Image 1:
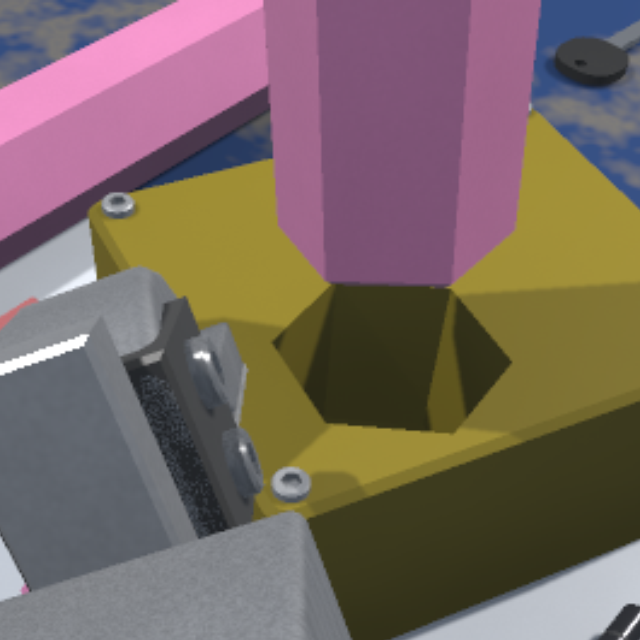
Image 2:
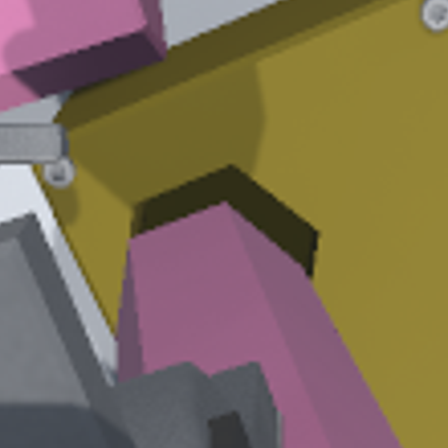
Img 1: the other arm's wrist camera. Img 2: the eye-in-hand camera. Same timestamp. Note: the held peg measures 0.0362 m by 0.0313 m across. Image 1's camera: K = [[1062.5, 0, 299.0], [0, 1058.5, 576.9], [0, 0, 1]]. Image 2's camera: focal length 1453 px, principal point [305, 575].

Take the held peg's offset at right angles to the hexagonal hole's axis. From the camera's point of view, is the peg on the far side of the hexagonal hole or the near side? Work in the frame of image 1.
The near side
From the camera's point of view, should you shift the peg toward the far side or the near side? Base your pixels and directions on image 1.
The far side
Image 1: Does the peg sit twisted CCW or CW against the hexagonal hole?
It sits twisted 3° CW.
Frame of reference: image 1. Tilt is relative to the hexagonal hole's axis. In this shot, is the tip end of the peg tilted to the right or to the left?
It's tilted to the right.
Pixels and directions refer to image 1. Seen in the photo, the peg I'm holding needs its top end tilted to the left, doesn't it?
No
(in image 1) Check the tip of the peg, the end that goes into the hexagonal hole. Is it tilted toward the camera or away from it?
Toward the camera
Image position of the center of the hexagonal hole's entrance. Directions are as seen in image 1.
[391, 352]
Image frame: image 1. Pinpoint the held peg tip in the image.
[394, 234]
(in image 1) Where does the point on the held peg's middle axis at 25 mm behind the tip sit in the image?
[398, 66]
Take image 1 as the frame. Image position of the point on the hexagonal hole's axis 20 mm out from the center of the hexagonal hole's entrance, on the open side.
[406, 257]
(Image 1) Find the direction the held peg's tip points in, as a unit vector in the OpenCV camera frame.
[0.04, 0.68, 0.73]
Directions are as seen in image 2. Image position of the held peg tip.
[207, 301]
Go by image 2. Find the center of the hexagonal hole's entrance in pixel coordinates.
[220, 270]
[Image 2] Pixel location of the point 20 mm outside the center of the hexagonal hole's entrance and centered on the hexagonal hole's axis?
[214, 305]
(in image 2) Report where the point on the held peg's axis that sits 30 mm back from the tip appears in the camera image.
[221, 349]
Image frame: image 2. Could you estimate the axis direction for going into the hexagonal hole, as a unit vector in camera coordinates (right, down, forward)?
[0.01, -0.50, 0.86]
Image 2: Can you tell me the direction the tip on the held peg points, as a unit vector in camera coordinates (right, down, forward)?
[-0.14, -0.43, 0.89]
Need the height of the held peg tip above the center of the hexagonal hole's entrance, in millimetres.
24.9 mm
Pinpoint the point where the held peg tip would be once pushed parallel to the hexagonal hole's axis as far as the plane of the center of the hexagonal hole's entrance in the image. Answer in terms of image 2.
[216, 257]
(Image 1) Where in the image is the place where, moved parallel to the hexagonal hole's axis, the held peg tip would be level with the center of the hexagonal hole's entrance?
[377, 355]
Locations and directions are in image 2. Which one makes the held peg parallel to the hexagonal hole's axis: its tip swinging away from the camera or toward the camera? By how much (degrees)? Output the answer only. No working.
toward, 6°
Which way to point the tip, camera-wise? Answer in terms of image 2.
Toward the camera.
